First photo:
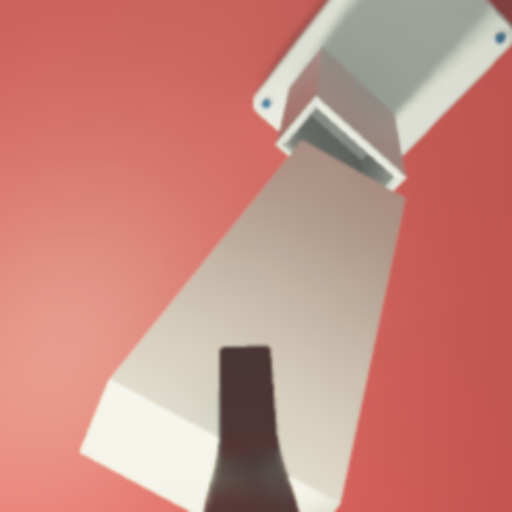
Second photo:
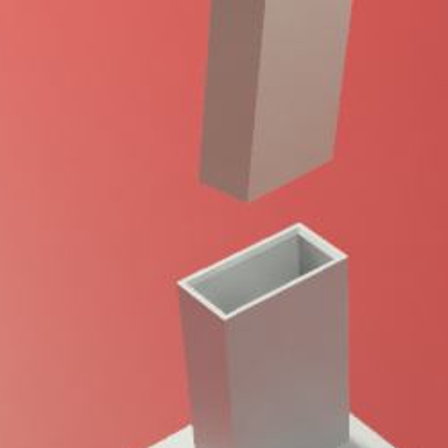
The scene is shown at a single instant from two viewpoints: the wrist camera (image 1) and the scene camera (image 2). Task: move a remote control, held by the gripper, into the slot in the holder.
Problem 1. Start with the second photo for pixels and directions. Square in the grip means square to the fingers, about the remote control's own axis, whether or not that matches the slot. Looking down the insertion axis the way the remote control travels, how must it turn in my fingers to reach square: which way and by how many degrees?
Counterclockwise, 23 degrees
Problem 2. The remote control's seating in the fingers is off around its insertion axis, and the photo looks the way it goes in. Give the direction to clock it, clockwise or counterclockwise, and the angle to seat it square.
counterclockwise, 23°
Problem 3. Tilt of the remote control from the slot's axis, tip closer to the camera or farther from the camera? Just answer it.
Closer
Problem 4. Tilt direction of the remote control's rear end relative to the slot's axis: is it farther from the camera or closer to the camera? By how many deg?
Farther, 6°
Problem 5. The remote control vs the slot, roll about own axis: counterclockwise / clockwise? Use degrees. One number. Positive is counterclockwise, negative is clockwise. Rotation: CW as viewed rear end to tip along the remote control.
15
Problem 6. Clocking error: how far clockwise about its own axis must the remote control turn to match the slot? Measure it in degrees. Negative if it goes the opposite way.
15
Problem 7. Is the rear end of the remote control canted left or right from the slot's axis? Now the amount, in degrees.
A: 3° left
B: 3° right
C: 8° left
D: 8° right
D
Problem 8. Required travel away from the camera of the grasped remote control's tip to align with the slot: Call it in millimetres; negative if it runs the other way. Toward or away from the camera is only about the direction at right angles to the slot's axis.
0.9
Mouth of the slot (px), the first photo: (341, 160)
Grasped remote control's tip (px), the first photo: (341, 190)
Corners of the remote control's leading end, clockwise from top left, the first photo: (301, 139), (405, 197), (380, 239), (280, 183)
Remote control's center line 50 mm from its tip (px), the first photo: (313, 250)
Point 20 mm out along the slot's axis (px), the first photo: (340, 184)
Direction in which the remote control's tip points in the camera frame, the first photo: [0.25, -0.52, 0.82]
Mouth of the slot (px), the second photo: (263, 269)
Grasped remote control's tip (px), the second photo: (266, 170)
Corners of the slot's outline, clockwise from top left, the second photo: (190, 283), (298, 230), (334, 256), (226, 311)
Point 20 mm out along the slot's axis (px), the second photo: (259, 205)
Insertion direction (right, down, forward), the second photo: [-0.01, 0.72, 0.69]
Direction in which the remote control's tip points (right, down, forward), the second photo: [-0.13, 0.79, 0.59]
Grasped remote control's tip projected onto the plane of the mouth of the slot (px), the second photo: (272, 271)
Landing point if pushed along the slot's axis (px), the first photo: (342, 153)
